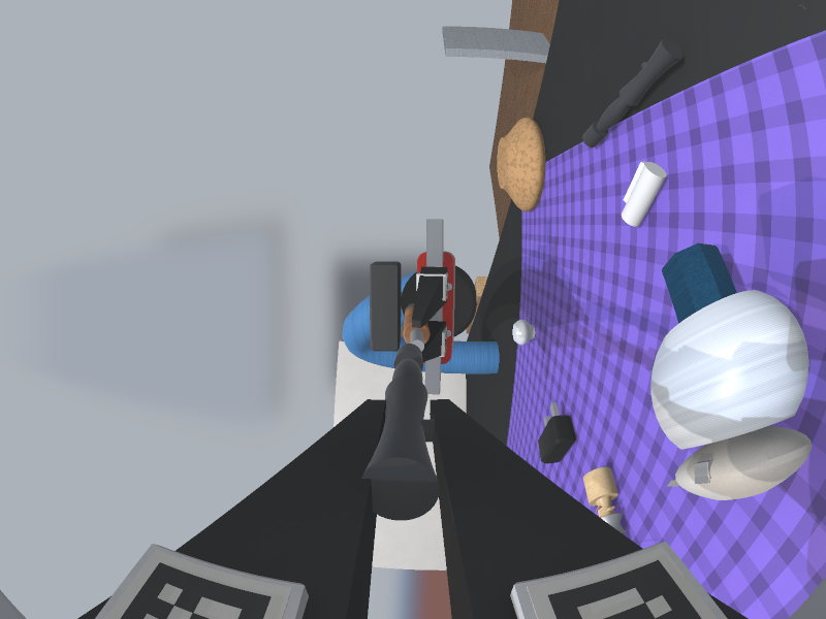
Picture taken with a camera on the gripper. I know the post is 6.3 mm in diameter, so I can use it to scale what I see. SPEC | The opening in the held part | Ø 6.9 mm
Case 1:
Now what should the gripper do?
Tilt the held part's rear end 8 degrees away from the viewer, pivoting on its leading end. Shift the held part 3.8 mm to the right. Then guide it straight on.
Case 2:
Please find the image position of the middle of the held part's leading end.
(409, 356)
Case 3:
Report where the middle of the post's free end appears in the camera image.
(417, 346)
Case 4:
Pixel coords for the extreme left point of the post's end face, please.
(410, 346)
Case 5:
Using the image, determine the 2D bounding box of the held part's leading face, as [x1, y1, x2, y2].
[396, 343, 422, 368]
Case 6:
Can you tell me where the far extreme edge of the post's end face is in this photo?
(417, 353)
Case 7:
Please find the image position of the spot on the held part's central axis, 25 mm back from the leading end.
(408, 370)
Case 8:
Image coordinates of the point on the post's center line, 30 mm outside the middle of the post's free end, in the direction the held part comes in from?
(419, 370)
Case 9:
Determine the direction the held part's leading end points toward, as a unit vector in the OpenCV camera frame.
[0.00, -0.06, 1.00]
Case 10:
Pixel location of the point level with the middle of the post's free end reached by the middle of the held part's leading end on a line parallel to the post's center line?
(409, 347)
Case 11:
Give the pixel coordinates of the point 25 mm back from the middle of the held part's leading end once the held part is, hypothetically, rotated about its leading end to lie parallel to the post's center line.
(409, 378)
